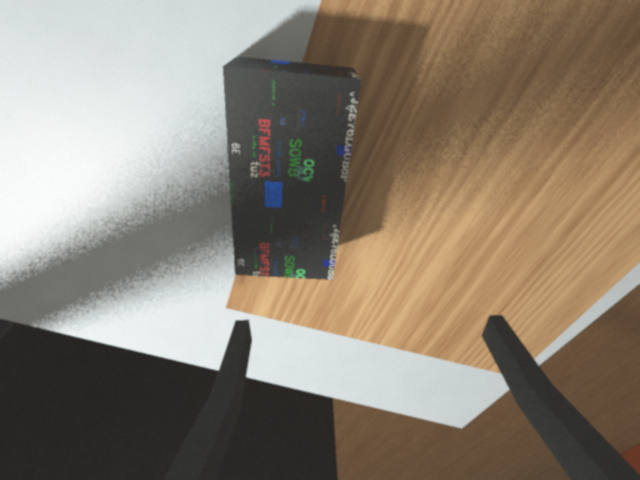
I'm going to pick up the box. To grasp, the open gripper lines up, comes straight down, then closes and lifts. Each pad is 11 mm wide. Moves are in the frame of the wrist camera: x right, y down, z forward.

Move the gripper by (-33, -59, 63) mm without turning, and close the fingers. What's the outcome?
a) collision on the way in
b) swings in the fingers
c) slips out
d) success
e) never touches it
d

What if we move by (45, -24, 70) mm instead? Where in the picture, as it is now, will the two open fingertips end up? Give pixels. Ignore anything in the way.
(357, 253) and (506, 251)

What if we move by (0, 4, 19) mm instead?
(260, 328) and (463, 324)
